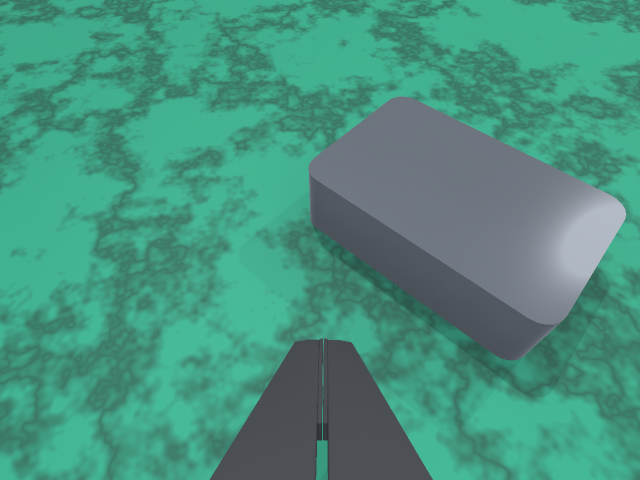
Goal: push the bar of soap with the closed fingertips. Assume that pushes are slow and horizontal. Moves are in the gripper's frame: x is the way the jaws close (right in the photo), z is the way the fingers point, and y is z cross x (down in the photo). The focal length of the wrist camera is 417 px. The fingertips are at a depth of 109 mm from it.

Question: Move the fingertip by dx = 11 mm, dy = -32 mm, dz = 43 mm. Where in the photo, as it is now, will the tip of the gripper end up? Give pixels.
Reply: (358, 193)

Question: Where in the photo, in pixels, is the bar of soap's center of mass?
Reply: (450, 212)

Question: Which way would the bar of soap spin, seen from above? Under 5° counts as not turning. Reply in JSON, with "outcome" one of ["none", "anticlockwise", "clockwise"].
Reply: {"outcome": "clockwise"}

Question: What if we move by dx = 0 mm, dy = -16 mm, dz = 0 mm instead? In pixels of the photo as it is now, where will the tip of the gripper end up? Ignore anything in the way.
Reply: (323, 288)
